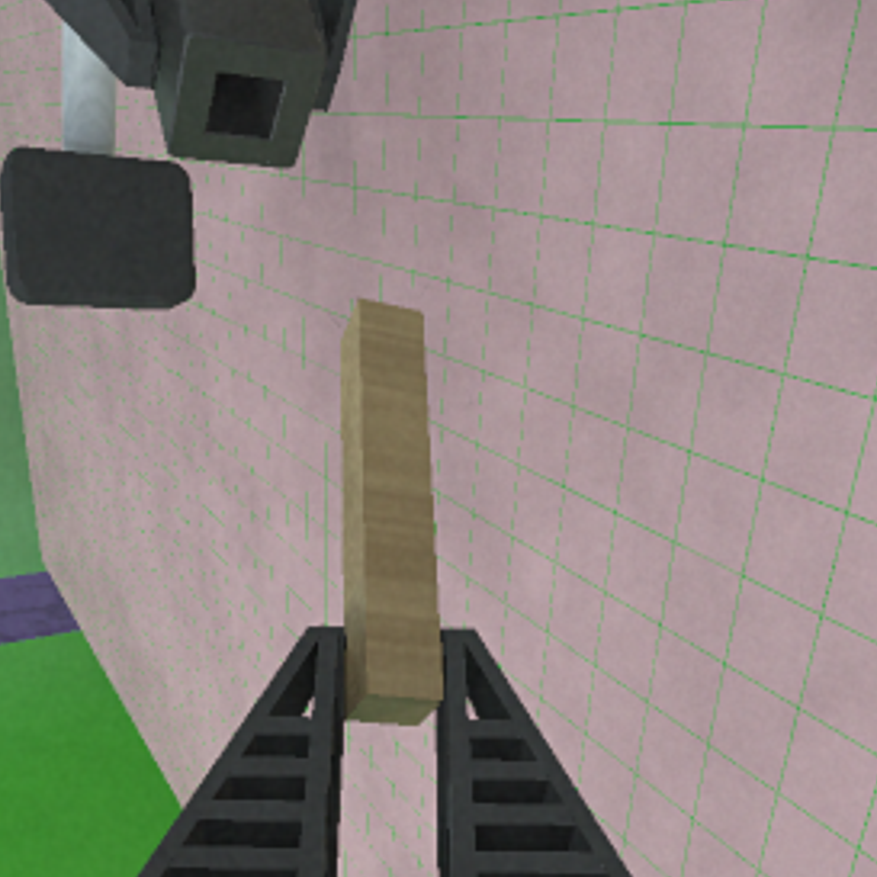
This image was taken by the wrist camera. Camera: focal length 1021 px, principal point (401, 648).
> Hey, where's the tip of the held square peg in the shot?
(380, 326)
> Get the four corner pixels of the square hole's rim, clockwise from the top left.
(218, 73), (285, 82), (270, 140), (206, 132)
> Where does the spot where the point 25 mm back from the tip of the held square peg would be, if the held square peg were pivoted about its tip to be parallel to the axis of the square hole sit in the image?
(426, 478)
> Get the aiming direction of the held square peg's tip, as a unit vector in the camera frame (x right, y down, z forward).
[-0.03, -0.91, 0.40]
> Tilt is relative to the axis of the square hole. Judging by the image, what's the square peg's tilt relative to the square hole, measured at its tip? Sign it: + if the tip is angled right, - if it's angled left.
12°
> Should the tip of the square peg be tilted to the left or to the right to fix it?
The tip should be tilted to the left.
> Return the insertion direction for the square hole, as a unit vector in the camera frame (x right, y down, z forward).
[-0.25, -0.90, 0.35]
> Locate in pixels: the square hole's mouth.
(245, 108)
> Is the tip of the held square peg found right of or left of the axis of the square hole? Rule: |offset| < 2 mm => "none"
right
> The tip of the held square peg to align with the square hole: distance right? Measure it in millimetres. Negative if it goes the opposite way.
-10
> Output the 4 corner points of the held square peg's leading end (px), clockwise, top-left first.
(358, 297), (423, 311), (401, 354), (340, 341)
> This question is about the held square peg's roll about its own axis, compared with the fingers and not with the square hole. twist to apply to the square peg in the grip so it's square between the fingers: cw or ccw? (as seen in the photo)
ccw
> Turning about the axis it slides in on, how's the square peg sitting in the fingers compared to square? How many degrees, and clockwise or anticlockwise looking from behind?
18 degrees clockwise
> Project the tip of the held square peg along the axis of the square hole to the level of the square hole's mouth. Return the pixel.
(316, 116)
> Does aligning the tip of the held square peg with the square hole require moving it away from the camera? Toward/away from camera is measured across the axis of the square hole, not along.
no
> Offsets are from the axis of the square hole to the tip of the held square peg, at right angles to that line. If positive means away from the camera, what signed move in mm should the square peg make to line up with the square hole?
-5 mm
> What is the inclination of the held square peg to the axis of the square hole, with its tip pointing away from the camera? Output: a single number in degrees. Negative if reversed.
4
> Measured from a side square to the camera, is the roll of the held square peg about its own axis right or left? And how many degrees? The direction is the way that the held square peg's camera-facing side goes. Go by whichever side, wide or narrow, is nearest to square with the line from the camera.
19° right
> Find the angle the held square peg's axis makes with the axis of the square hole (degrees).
13
